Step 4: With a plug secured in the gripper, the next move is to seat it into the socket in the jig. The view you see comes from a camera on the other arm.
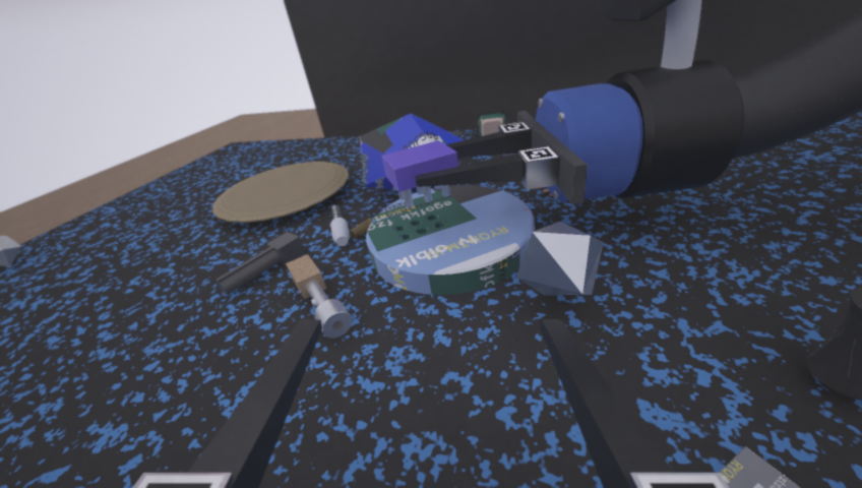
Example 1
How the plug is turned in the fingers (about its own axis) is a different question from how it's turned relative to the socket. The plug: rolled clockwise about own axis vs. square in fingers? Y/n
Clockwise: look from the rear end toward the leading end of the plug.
no
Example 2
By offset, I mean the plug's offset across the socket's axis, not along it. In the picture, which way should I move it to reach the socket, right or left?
left
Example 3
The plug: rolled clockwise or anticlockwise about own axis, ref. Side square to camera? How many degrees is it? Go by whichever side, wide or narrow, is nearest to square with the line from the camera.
18° anticlockwise
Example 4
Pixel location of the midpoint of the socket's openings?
(419, 226)
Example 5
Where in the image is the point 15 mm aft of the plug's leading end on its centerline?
(421, 174)
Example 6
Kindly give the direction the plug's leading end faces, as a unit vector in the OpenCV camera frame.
[0.12, 0.81, 0.57]
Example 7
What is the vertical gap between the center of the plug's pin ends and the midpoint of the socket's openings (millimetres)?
20.3
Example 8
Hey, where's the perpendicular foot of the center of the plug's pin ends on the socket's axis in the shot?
(414, 198)
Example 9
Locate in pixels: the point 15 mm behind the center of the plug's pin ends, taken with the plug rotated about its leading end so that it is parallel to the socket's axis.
(421, 173)
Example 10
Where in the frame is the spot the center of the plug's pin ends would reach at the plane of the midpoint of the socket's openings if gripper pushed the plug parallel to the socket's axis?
(429, 224)
